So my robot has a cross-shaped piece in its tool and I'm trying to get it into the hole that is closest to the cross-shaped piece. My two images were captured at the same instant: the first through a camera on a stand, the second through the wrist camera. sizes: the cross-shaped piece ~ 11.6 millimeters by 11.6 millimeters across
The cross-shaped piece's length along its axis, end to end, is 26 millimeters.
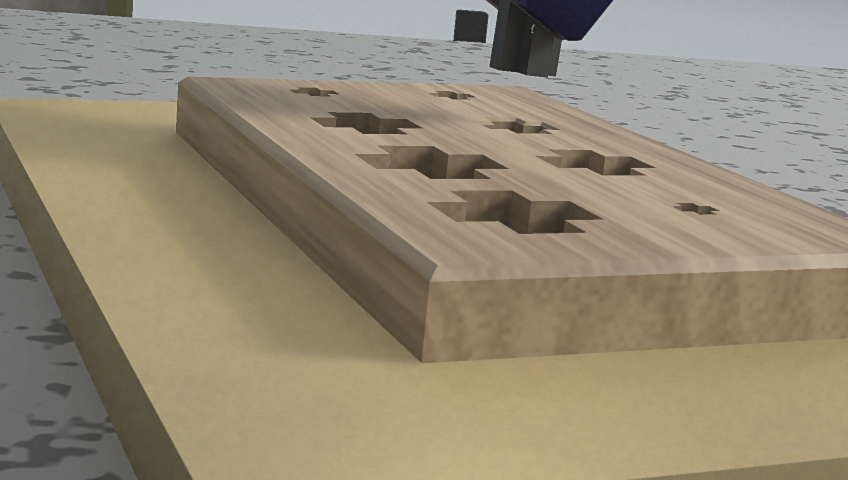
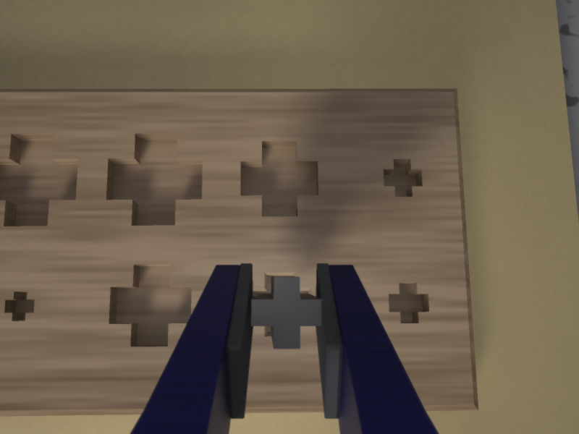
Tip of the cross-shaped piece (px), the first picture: (522, 71)
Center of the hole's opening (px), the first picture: (516, 125)
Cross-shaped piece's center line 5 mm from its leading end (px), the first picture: (527, 44)
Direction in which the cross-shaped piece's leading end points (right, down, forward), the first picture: [-0.14, 0.97, 0.22]
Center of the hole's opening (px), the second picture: (280, 303)
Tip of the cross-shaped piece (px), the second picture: (281, 303)
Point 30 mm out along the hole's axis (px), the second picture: (282, 302)
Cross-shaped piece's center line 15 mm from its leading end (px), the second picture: (284, 308)
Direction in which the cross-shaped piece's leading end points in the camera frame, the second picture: [-0.04, 0.11, 0.99]
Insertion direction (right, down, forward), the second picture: [-0.02, 0.17, 0.98]
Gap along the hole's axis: 10.0 mm
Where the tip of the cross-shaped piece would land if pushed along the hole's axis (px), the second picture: (280, 303)
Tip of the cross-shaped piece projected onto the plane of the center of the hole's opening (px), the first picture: (516, 125)
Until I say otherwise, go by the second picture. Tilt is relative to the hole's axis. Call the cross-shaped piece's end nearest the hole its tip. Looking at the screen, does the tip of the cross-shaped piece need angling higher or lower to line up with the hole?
Lower
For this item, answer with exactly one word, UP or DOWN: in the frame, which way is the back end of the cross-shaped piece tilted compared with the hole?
DOWN
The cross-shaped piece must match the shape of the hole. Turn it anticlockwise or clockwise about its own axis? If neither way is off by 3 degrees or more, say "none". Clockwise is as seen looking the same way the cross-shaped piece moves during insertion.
none
